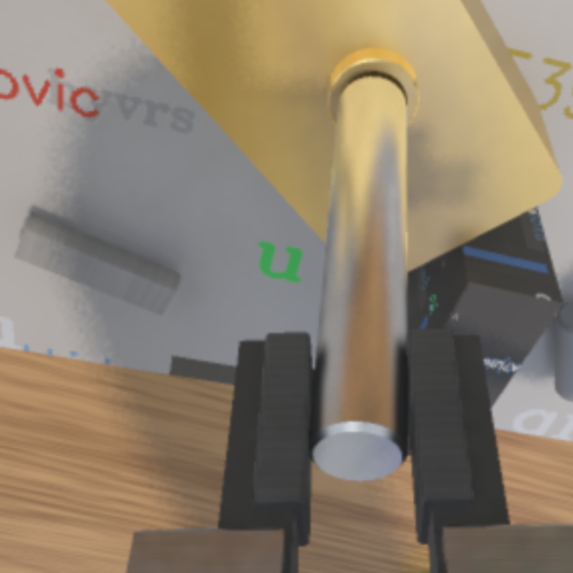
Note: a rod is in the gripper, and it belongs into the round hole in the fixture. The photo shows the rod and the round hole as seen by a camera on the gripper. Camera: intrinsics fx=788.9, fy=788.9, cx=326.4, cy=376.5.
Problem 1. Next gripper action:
Tilt the rod's back end 3° right, pivoting on its tip. Shift the rod 1 mm away from the camera. Then slide it straight in.
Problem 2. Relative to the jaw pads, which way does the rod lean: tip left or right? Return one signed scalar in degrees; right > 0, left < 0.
3
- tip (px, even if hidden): (372, 106)
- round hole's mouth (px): (373, 103)
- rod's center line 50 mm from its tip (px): (366, 245)
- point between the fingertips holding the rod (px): (359, 356)
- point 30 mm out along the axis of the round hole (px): (377, 174)
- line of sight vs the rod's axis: 32°
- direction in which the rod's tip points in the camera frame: [0.06, -0.77, 0.63]
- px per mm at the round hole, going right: 4.1
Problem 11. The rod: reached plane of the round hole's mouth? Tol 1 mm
no
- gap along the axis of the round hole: 3 mm
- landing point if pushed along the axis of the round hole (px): (371, 98)
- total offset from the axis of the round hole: 1 mm
